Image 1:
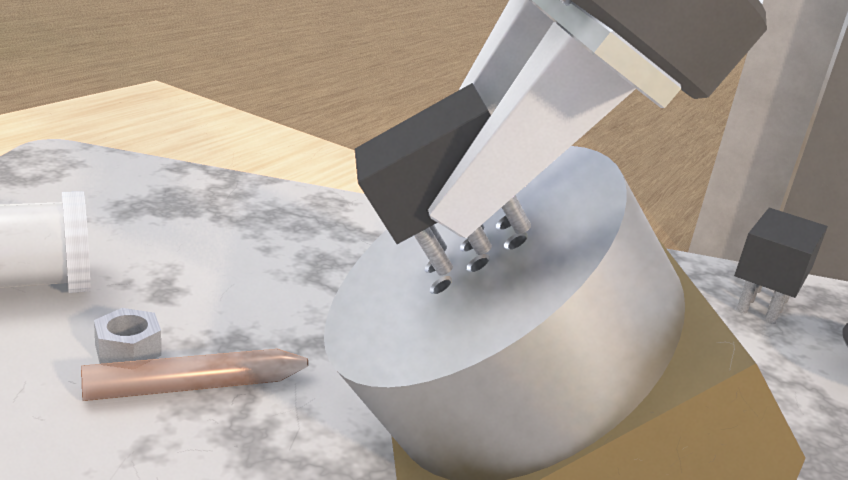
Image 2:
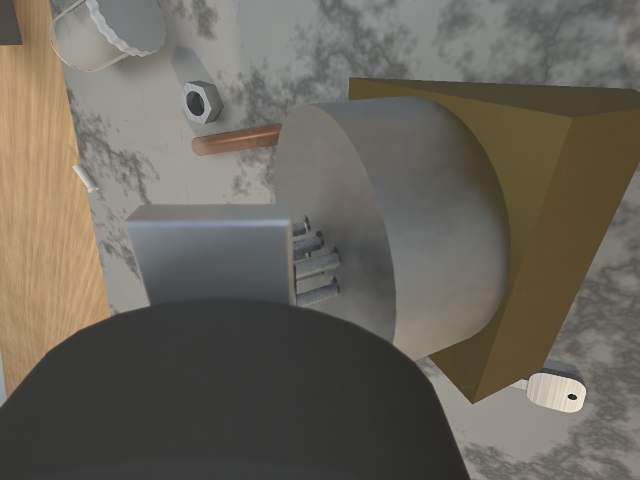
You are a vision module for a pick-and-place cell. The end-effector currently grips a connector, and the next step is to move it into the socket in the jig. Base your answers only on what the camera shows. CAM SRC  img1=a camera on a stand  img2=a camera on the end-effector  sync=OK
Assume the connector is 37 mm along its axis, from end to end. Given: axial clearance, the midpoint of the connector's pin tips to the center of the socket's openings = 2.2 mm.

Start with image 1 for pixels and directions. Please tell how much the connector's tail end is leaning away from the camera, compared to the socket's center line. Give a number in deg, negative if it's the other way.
1
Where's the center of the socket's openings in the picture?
(474, 252)
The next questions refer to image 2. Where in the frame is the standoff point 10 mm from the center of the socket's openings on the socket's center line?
(294, 259)
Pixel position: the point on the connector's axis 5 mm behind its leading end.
(305, 261)
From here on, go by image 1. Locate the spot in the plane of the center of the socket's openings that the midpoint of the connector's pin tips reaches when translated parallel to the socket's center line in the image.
(484, 245)
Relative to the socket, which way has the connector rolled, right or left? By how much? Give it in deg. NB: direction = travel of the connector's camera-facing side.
0 degrees
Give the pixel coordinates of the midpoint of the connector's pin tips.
(480, 239)
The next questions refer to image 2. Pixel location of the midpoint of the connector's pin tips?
(318, 257)
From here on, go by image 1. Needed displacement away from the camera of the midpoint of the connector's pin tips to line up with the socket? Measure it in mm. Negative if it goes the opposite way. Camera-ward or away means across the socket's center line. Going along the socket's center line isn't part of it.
-0.3
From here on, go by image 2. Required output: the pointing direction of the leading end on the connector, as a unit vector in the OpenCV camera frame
[0.88, -0.22, 0.41]
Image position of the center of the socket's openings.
(320, 253)
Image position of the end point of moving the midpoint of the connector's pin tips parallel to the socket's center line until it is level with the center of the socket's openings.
(323, 256)
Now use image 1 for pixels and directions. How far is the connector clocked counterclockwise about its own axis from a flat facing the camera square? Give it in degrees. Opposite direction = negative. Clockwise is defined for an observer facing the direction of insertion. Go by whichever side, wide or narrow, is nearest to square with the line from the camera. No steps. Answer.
-4
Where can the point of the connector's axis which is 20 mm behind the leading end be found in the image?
(447, 182)
